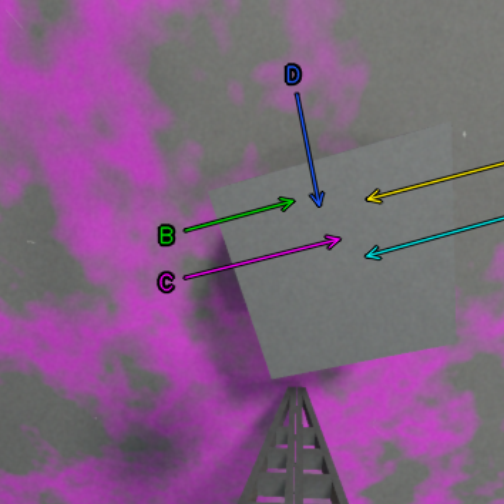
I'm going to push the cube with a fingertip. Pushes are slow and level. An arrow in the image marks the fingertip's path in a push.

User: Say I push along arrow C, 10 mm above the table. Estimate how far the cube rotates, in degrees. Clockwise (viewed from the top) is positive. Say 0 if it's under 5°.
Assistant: 0
